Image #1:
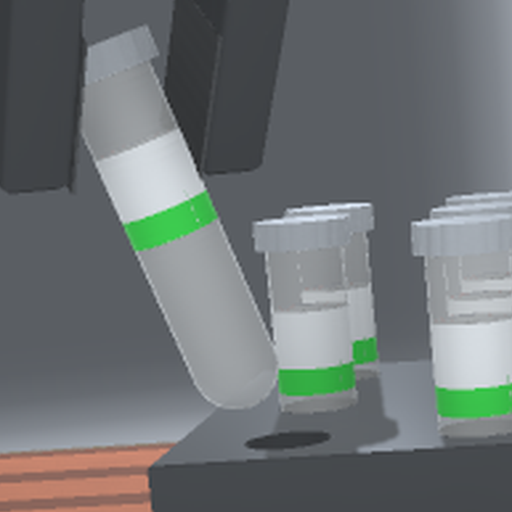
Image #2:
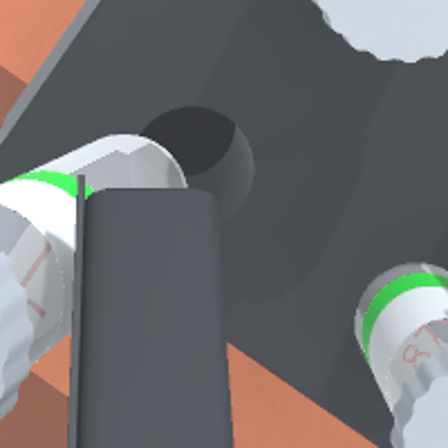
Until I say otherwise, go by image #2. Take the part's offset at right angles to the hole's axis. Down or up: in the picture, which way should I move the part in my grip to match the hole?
up
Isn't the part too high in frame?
No
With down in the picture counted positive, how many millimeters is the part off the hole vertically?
0.6 mm
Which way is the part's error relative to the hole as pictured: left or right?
Left
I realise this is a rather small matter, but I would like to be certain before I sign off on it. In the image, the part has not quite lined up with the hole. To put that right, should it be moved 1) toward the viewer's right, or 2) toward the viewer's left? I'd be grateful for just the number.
1
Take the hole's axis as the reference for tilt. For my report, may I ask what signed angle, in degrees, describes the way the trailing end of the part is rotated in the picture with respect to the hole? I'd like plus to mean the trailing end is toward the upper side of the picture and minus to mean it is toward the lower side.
+3°
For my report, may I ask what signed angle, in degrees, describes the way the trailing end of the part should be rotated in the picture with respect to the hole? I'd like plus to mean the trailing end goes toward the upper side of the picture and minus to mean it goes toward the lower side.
-3°
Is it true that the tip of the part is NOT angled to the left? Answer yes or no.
yes
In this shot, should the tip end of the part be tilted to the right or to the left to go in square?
It should be tilted to the left.
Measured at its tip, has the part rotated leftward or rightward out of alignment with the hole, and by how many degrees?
Rightward, 17°
